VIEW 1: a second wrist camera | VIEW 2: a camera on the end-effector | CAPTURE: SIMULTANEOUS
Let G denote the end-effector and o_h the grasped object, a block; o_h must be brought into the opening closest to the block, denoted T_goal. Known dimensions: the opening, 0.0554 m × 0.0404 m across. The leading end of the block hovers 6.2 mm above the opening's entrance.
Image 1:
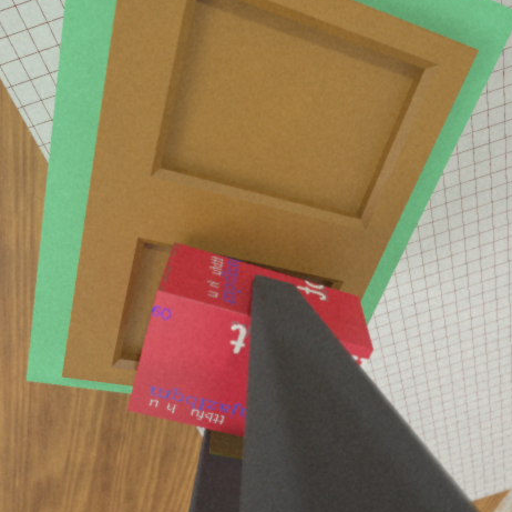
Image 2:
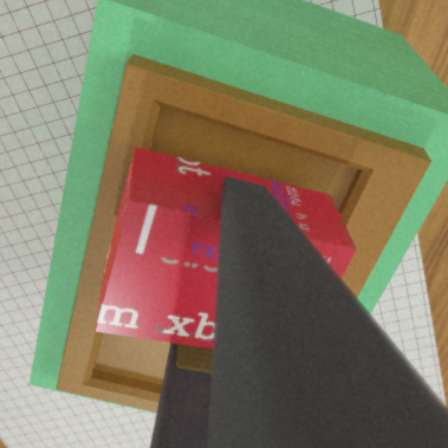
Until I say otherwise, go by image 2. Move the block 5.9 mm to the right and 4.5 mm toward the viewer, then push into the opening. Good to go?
No. Tilt the block's rear end 8.2° to the left, pivoting on its leading end. Then make that move, and guide it straight in.
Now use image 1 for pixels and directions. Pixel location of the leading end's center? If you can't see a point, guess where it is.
[249, 324]
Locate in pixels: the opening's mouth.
[226, 324]
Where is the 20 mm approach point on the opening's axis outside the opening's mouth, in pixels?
[231, 368]
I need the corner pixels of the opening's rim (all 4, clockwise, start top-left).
[144, 245], [335, 285], [290, 387], [119, 363]
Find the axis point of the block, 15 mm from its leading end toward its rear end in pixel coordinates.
[247, 356]
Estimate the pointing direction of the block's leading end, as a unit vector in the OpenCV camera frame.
[-0.02, -0.54, 0.84]
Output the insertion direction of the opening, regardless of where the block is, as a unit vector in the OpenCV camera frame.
[-0.16, -0.56, 0.81]
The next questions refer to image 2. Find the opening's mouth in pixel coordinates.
[240, 206]
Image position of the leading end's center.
[216, 230]
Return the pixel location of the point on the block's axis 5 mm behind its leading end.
[217, 241]
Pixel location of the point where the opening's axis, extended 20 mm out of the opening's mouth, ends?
[238, 248]
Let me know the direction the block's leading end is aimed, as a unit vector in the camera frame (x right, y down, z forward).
[-0.13, -0.54, 0.83]
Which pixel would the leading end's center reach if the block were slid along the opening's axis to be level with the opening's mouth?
[217, 218]
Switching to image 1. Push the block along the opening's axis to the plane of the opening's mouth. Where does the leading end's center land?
[247, 312]
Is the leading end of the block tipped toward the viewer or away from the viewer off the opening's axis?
Away
